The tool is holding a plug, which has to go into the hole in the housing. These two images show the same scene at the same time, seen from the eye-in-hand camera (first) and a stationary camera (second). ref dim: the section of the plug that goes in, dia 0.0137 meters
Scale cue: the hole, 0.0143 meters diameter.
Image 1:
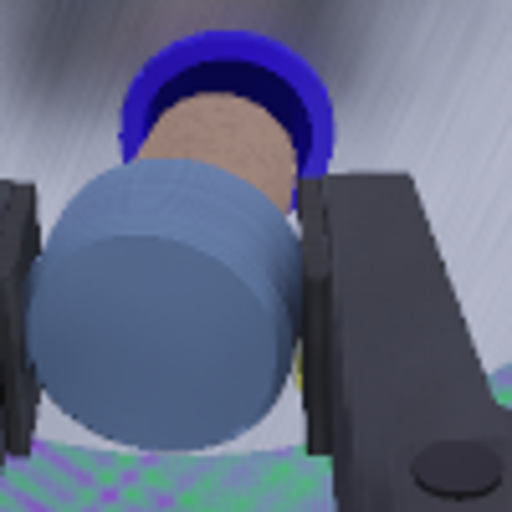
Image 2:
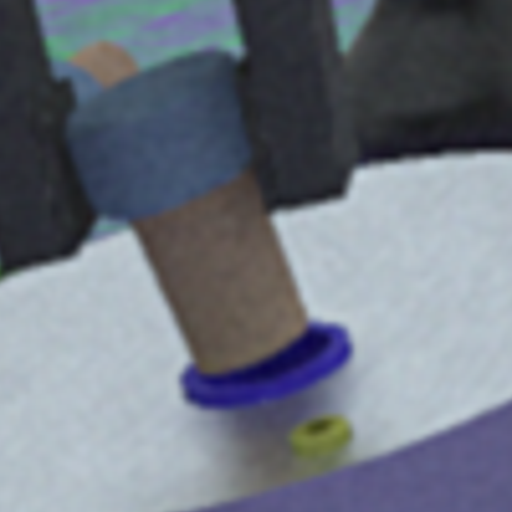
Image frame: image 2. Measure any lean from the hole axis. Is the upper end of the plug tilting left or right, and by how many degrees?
Left, 9 degrees

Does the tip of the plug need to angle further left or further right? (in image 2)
Further left

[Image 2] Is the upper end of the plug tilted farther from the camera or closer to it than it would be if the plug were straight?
farther

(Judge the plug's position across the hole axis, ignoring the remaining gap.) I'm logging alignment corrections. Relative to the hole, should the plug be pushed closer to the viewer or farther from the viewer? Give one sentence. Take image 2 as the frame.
It should be pushed farther from the viewer.

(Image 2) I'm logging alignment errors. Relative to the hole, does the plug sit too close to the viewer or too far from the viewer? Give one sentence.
It sits too close to the viewer.

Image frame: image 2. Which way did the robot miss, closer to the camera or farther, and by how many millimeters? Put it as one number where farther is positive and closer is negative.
-1 mm

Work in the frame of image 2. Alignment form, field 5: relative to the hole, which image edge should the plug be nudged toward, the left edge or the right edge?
Right edge

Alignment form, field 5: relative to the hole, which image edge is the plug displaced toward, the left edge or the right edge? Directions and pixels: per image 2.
Left edge

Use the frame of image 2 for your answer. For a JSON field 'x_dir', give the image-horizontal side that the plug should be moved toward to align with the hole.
right
